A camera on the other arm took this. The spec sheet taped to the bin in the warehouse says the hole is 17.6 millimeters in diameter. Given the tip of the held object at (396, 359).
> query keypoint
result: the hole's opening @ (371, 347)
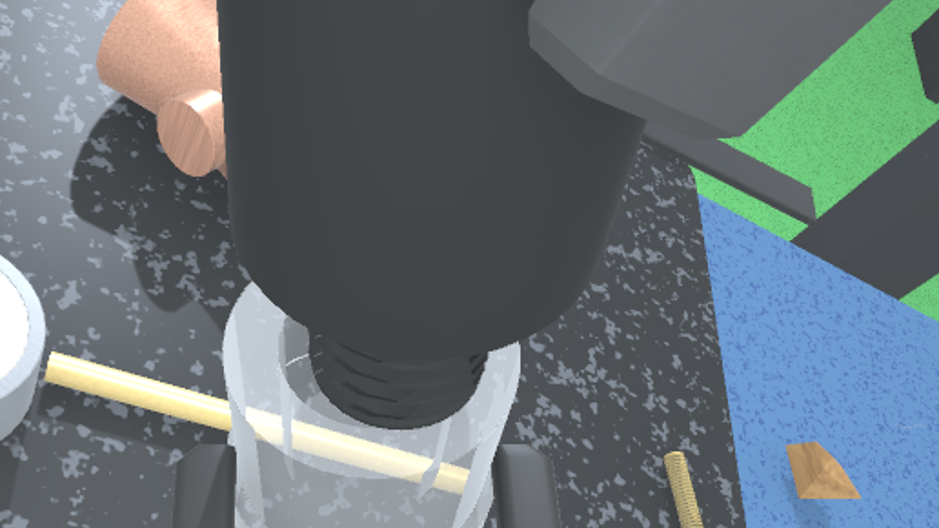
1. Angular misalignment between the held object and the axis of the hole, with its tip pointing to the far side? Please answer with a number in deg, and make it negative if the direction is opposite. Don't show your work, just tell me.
0
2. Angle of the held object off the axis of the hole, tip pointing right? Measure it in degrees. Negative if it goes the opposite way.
0
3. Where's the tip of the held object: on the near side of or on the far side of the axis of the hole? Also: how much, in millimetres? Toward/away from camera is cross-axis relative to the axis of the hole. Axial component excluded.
Near side, 2.8 mm
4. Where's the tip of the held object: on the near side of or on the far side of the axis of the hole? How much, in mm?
Near side, 2.8 mm
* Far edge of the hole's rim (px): (380, 275)
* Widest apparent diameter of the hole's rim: 188 px
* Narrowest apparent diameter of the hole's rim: 152 px
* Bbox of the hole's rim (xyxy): [278, 275, 465, 427]
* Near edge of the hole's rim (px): (362, 427)
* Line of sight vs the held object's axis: 36°
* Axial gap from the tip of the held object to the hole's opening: 2.5 mm
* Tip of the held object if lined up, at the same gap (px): (373, 331)
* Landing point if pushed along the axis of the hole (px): (394, 374)
